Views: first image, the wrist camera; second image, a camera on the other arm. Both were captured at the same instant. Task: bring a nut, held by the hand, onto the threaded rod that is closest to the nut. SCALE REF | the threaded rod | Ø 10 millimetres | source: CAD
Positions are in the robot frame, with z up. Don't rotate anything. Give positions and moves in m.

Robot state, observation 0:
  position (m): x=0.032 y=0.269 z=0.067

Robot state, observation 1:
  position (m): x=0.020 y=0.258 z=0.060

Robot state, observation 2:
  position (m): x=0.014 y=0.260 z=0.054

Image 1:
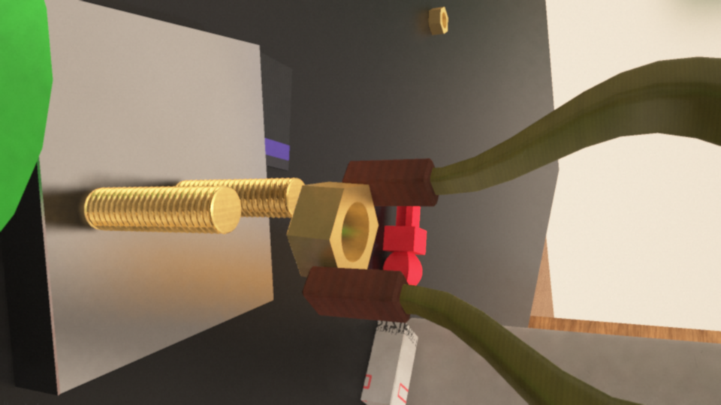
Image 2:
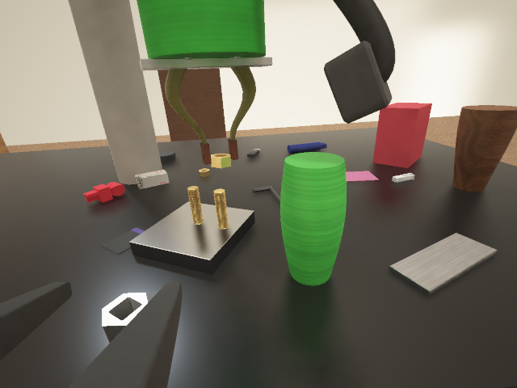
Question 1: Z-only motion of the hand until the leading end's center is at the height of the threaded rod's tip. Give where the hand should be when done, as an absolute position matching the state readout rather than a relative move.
x=0.014 y=0.260 z=0.032

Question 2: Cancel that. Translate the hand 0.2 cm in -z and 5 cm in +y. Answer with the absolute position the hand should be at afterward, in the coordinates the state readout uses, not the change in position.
x=0.014 y=0.310 z=0.052
